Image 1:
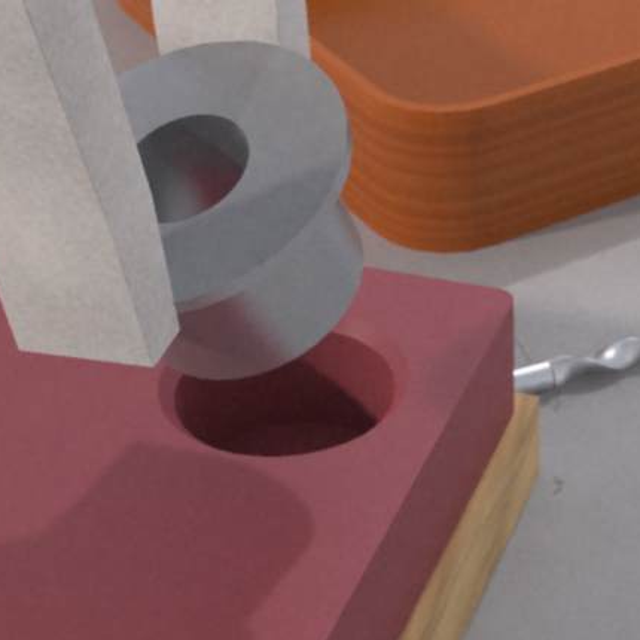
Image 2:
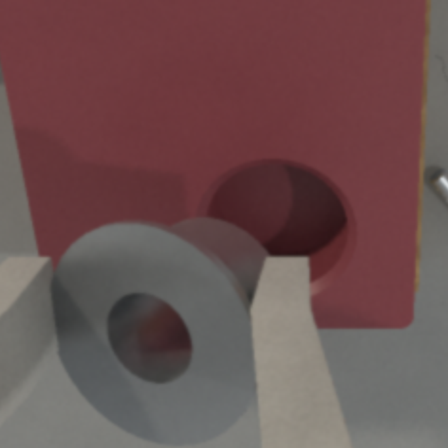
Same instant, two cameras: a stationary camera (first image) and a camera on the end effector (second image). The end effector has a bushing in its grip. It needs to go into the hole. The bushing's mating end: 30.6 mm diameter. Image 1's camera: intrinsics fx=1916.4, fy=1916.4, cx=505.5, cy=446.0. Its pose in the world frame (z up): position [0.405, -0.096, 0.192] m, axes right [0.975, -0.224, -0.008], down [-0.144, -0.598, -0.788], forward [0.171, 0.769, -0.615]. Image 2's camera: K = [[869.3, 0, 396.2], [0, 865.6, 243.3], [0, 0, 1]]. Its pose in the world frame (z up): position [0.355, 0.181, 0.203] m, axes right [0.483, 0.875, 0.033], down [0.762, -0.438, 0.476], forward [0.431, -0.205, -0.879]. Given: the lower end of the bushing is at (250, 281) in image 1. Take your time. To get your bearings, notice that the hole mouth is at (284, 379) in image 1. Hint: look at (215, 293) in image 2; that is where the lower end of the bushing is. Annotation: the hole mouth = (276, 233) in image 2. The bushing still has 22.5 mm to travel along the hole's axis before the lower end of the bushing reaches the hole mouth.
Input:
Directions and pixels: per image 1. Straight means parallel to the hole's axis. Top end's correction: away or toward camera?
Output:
away

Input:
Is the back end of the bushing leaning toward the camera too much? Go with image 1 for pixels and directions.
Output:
Yes

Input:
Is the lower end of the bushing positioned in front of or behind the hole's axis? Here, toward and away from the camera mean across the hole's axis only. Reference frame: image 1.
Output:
in front

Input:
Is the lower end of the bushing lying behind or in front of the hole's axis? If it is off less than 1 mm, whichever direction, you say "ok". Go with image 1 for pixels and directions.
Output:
in front
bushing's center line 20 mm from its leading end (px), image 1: (189, 179)
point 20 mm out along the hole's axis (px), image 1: (272, 257)
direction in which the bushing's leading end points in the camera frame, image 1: [0.26, 0.54, 0.80]
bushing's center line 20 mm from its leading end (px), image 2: (155, 334)
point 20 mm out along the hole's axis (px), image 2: (267, 280)
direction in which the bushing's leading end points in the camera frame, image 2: [0.32, -0.30, 0.90]
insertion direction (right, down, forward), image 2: [-0.03, -0.48, 0.88]
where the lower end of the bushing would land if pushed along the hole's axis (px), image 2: (230, 238)
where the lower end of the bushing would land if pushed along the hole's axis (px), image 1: (265, 422)

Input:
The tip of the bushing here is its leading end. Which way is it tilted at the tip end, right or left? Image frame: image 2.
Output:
right

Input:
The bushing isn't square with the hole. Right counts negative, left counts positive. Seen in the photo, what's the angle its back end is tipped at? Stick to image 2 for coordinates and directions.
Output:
23°
